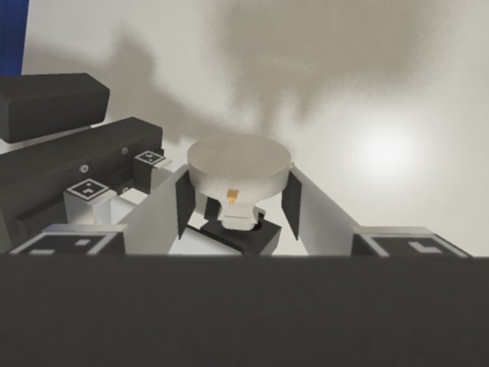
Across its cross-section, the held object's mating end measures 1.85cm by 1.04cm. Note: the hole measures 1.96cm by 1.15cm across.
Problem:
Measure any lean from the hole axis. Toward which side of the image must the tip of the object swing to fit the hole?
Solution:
Left

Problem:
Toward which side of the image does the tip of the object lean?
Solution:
Right

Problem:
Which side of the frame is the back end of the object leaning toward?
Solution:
Left

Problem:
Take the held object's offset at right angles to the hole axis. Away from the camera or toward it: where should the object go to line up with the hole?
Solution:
Away from it

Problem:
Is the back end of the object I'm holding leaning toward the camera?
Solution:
Yes.

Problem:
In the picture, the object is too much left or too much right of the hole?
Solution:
Too much left

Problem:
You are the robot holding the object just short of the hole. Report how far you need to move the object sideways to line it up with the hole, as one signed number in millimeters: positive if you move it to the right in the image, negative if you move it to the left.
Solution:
+4 mm

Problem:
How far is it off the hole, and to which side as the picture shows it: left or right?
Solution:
4 mm to the left

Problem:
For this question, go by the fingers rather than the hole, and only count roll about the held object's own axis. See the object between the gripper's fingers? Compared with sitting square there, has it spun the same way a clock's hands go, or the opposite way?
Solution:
It has spun the same way as a clock's hands, by 7°.

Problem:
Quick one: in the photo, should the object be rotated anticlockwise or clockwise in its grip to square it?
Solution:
It should be rotated anticlockwise in its grip.

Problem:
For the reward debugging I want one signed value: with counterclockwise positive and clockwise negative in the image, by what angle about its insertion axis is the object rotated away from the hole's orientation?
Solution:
25°

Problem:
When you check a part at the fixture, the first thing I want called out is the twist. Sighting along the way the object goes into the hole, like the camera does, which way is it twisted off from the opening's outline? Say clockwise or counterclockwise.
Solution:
counterclockwise
